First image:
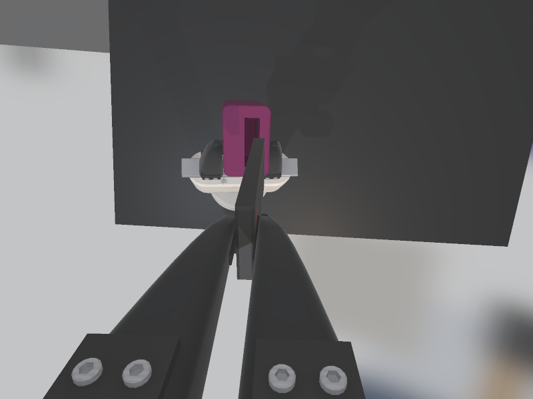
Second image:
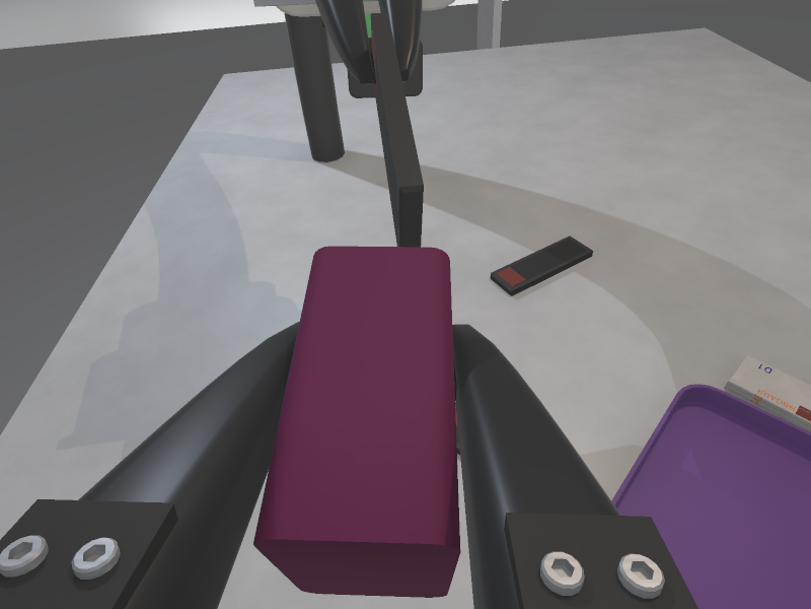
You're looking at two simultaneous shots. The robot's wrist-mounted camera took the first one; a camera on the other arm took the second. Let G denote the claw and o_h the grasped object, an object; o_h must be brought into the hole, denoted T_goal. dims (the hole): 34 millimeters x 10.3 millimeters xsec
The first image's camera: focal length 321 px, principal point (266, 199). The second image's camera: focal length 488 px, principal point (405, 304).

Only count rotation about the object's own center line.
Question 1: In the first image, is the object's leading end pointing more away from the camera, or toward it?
Away
